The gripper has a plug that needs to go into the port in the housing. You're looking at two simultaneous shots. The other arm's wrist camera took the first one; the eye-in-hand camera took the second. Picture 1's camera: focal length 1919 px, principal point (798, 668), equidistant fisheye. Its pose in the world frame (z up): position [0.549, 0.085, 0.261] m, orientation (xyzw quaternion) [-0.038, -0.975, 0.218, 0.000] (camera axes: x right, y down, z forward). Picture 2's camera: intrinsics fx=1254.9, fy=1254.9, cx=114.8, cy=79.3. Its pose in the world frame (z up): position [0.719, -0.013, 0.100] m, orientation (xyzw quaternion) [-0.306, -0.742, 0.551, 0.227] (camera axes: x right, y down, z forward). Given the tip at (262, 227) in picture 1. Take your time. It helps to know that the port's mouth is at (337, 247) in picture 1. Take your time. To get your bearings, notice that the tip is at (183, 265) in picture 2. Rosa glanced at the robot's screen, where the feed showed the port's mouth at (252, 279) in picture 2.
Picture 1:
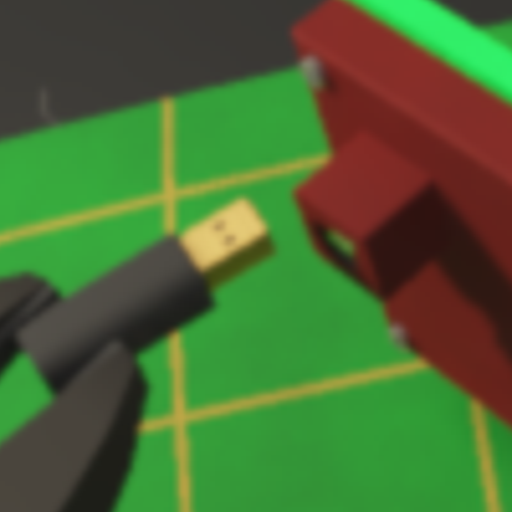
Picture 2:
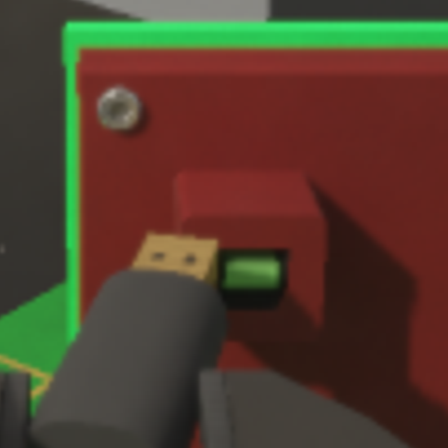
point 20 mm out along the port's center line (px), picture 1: (242, 331)
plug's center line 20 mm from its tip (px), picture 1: (151, 296)
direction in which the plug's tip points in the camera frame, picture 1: [0.81, -0.54, 0.22]
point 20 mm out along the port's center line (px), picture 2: (272, 363)
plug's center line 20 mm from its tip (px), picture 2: (145, 353)
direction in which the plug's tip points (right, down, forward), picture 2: [0.24, -0.30, 0.92]
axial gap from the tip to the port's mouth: 7 mm
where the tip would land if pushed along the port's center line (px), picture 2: (180, 241)
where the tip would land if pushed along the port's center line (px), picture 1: (294, 200)
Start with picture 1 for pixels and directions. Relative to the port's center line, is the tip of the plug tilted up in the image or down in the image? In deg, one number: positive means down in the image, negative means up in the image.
+10.0
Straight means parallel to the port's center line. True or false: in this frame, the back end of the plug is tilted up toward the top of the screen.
True
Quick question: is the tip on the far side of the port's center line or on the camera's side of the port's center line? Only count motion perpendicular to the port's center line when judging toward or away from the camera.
far side
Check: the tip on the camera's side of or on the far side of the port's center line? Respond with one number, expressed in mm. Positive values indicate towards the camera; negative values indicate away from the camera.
-1
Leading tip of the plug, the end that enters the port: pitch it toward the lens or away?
Away
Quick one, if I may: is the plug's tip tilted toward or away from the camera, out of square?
Toward
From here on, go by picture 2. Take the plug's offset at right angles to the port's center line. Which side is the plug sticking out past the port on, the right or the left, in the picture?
left
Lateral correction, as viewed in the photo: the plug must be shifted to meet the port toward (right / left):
Right
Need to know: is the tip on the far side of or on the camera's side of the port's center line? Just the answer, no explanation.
camera's side
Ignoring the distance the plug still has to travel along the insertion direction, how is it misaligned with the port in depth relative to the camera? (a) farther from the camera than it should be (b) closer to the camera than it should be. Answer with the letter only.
b
